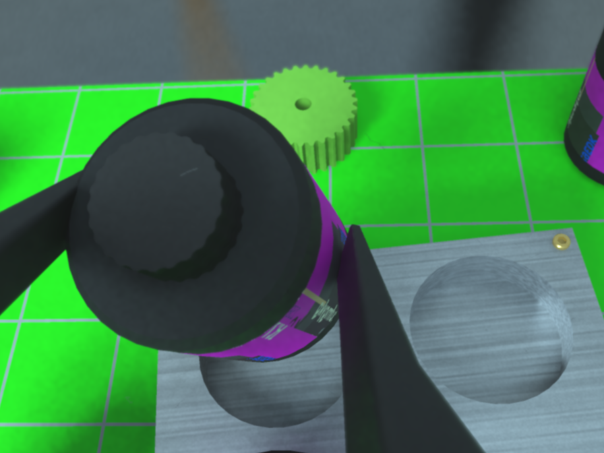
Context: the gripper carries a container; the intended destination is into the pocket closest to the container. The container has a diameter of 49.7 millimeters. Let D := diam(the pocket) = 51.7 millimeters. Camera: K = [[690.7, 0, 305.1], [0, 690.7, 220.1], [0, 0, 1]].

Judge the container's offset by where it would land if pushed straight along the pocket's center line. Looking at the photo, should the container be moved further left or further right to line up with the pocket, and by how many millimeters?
Further left, 2 mm
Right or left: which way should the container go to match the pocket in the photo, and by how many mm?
Left, 2 mm
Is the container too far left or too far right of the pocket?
right
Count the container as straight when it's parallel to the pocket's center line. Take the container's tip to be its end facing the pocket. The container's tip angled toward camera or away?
away
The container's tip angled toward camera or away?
away
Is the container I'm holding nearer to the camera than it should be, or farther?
It's farther than it should be.
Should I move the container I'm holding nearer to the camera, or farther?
I should move it nearer.
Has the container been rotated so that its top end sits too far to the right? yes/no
no
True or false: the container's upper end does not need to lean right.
false
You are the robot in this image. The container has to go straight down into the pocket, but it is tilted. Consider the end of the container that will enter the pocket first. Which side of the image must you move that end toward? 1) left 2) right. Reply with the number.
1
